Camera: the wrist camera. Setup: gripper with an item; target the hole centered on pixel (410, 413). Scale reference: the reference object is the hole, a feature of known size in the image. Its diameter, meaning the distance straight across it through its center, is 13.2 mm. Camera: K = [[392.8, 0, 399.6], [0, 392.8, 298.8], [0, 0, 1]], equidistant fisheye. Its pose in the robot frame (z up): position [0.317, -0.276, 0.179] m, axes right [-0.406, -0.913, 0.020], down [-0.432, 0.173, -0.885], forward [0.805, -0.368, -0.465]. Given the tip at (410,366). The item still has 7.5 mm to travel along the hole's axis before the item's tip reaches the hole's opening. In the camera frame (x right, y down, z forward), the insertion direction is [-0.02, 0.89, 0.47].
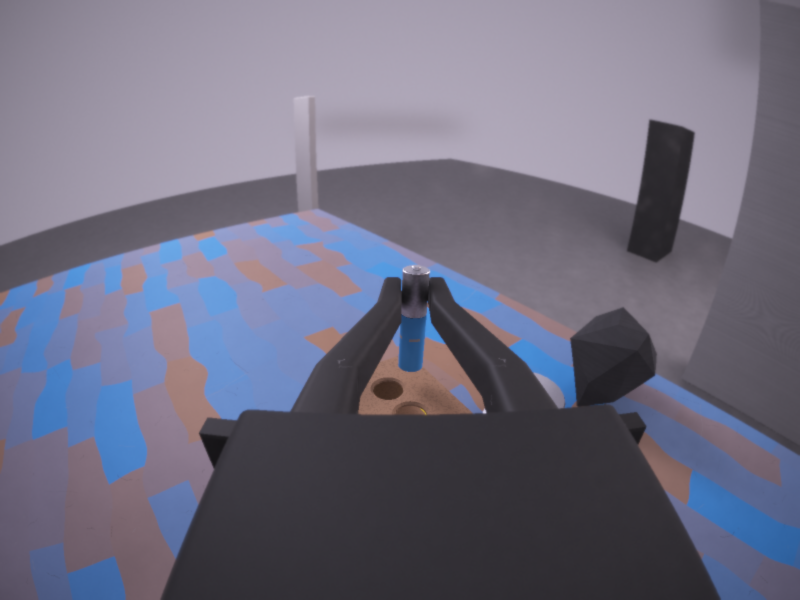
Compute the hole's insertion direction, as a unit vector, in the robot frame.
[0.00, 0.00, -1.00]
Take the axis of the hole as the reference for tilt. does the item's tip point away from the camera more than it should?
no
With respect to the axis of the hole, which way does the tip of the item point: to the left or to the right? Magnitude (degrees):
left, 1°
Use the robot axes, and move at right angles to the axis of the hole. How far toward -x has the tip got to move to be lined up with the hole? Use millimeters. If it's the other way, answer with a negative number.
20.1
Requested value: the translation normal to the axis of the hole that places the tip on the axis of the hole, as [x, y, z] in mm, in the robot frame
[-20.1, 8.8, 0.0]
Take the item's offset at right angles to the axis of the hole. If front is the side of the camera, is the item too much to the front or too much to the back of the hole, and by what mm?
Too much to the back, 21.9 mm.
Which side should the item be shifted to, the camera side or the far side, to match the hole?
The camera side, 21.9 mm.
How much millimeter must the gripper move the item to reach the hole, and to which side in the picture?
1.2 mm to the right
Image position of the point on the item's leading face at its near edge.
(409,372)
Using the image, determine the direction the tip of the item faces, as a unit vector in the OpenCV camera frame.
[-0.04, 0.92, 0.39]
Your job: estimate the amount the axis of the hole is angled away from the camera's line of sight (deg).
46°
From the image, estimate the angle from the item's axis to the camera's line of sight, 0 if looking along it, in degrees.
57°
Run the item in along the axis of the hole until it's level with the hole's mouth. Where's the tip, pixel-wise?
(409,379)
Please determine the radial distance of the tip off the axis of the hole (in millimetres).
21.9 mm
